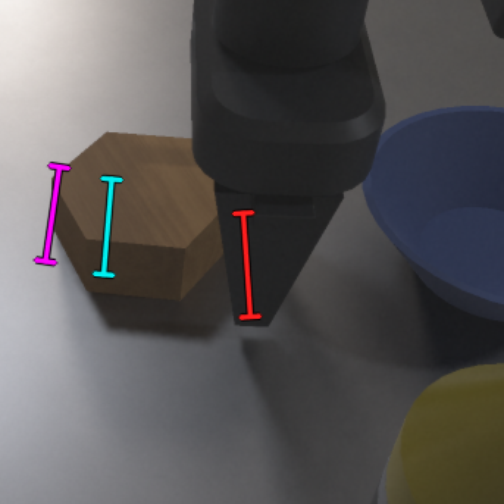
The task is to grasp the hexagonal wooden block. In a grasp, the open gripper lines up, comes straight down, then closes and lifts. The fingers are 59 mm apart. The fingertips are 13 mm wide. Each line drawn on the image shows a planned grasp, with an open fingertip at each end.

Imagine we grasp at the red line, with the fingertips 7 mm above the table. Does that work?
No
